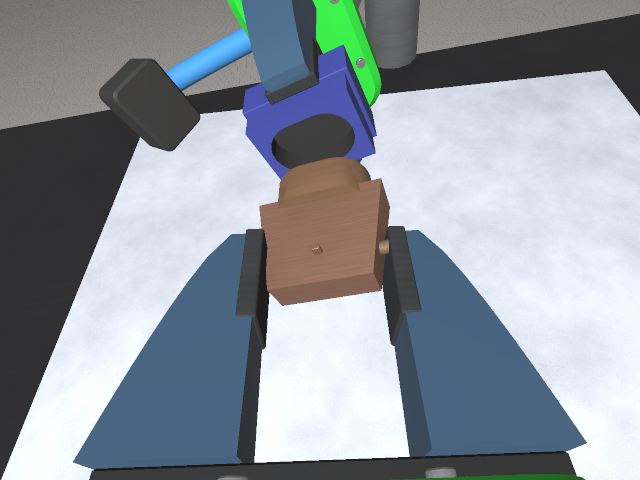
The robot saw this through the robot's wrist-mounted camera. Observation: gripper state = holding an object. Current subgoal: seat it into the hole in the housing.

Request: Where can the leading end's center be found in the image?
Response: [324, 182]
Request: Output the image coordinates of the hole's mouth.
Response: [312, 144]
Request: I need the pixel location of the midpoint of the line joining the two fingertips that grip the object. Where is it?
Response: [325, 248]
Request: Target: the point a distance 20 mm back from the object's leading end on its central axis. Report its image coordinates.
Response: [324, 229]
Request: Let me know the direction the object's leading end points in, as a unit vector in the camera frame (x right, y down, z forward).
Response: [0.00, -0.81, 0.58]
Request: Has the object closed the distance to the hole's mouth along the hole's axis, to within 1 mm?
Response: no
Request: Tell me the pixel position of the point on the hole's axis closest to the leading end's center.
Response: [314, 190]
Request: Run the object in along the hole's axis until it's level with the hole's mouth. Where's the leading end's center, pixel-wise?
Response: [322, 136]
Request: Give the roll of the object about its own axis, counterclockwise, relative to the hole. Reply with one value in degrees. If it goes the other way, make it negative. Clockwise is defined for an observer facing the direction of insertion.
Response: -6.0
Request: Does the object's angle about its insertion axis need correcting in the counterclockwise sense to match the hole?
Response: Yes.
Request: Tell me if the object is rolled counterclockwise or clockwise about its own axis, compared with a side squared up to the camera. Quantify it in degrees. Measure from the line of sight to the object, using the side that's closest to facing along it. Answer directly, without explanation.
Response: 18.7° counterclockwise
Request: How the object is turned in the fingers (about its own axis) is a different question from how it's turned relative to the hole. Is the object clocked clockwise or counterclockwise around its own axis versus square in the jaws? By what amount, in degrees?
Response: 18.8° counterclockwise
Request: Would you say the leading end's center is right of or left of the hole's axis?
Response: right
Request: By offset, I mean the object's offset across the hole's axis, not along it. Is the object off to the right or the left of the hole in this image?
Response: The right
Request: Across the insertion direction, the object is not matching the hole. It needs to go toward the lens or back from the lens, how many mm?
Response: Back from the lens, 3.6 mm.
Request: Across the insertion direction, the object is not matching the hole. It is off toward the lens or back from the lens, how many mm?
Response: Toward the lens, 3.6 mm.
